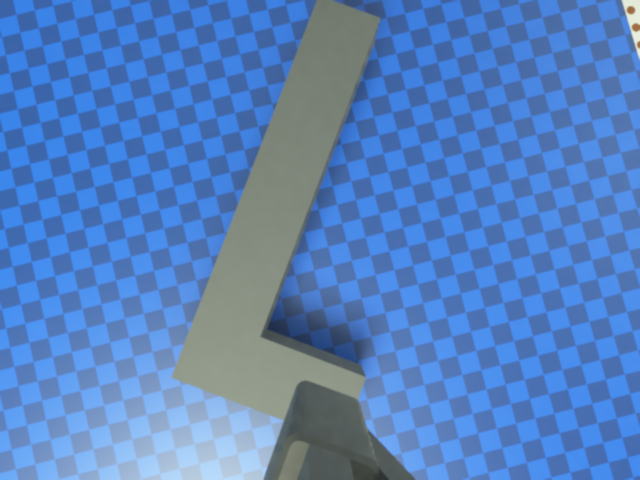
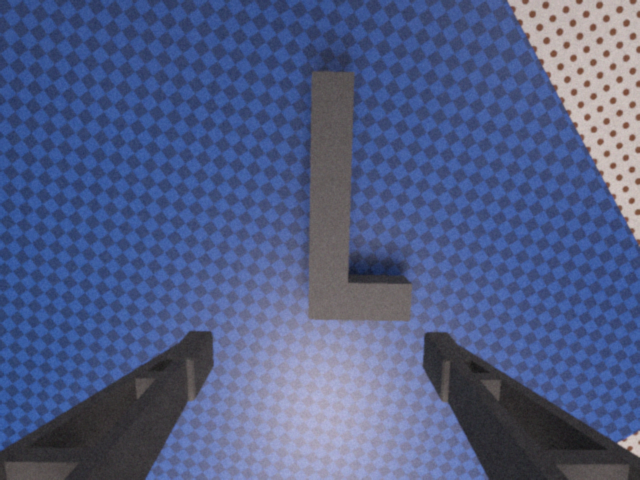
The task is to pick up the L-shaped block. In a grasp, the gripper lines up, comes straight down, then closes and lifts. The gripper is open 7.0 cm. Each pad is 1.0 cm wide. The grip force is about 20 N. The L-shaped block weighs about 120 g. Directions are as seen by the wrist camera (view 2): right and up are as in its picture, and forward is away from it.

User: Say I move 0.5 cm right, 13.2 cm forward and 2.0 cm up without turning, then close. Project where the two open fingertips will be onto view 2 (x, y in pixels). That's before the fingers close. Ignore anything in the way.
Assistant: (275, 263) and (376, 264)

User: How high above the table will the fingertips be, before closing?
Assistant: 2.0 cm

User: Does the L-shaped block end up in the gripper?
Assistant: Yes.

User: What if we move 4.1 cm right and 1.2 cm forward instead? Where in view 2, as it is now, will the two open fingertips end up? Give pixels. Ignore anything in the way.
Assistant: (333, 339) and (524, 340)

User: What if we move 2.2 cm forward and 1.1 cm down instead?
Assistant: (229, 360) and (407, 361)
